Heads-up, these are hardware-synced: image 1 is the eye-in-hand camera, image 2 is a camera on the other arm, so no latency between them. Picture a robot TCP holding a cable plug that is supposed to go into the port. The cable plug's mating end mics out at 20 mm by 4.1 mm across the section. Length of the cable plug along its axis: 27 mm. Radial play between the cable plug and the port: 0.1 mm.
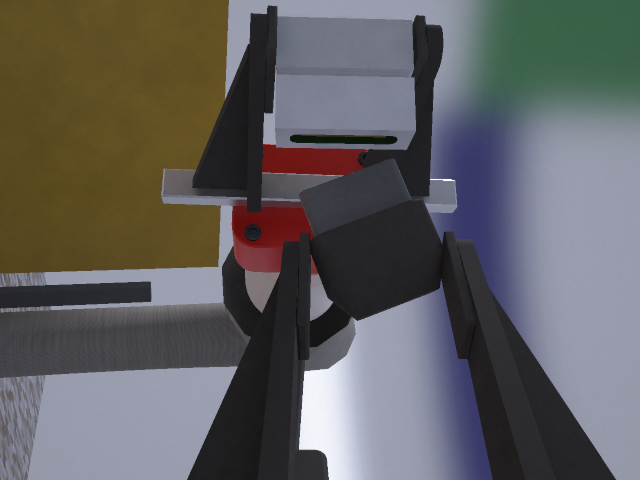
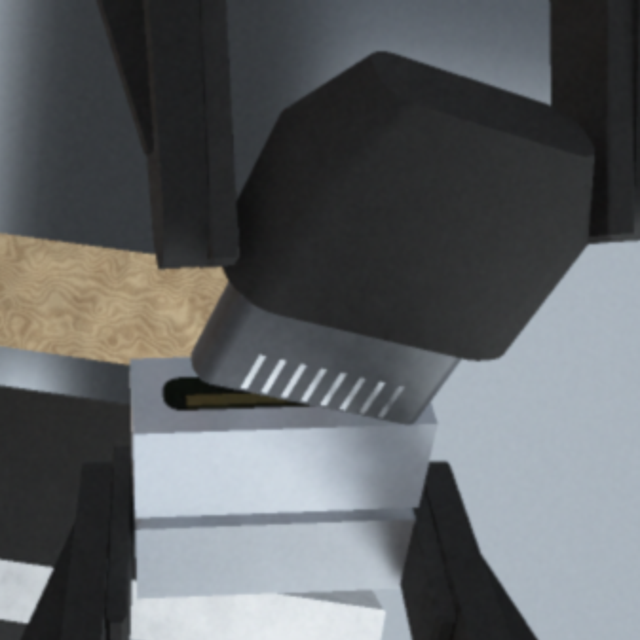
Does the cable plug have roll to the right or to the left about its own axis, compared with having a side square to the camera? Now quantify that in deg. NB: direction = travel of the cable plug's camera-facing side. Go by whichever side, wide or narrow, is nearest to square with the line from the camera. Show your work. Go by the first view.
Across its leading end, its midline runs from (298, 194) to (394, 159)
Square to the camera, that would run from (299, 196) to (394, 157)
So it's rolled about 8° to the right
=> Right, 8°
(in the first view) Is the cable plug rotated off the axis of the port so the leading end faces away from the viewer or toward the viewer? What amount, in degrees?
Toward, 2°
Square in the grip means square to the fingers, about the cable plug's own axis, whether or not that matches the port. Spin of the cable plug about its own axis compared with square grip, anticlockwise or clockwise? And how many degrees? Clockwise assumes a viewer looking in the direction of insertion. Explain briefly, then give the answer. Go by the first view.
Across its leading end, its midline runs from (298, 194) to (394, 159)
Square in the fingers, that would run from (298, 195) to (394, 159)
So it's rolled about 0°
=> 0°
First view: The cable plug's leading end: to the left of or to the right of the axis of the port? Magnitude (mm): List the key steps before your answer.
Leading end at (346, 177), port at (343, 139)
Gap along the axis ≈ 5.5 mm
Pushed straight in, it lands at (346, 150)
Its miss has a component of 2.4 px to the right
Scale that way ≈ 5.2 px/mm
Offset = 2.4 / 5.2 = 0.5 mm
=> Right, 0.5 mm
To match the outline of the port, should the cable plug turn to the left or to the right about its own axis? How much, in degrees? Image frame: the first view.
Right, 3°
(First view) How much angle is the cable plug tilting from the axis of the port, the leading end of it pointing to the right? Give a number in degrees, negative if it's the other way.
-21
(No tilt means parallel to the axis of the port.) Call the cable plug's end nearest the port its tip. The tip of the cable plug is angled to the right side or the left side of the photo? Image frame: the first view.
It is angled to the left side.
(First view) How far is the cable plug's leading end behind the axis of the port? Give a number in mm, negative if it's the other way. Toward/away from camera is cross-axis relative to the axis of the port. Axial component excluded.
5.9
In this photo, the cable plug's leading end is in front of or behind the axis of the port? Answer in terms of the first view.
Behind
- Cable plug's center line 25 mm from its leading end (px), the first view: (394, 296)
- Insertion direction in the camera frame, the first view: [0.00, -0.98, 0.22]
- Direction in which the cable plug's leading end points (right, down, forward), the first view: [-0.36, -0.92, 0.18]
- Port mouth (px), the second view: (279, 390)
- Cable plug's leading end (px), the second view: (305, 388)
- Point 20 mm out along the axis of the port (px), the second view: (299, 192)
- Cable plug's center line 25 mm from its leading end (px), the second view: (472, 124)
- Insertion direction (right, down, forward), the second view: [0.00, 0.70, 0.71]
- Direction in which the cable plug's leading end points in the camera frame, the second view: [-0.36, 0.66, 0.66]
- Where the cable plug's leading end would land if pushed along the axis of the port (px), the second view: (299, 437)
